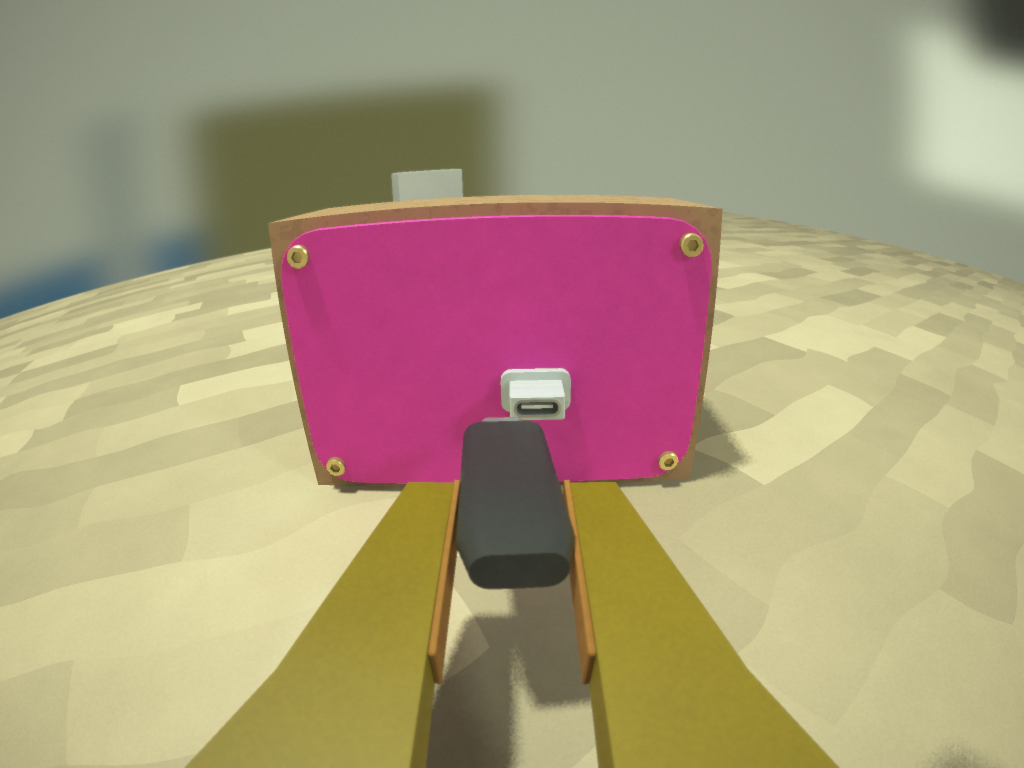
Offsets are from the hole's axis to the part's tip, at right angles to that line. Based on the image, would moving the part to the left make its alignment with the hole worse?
Yes
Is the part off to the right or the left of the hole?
It's off to the left.
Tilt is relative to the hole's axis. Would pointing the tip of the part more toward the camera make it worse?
No
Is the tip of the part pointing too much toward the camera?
No
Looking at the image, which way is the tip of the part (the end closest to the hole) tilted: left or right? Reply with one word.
left
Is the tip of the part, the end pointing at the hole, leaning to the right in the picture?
No
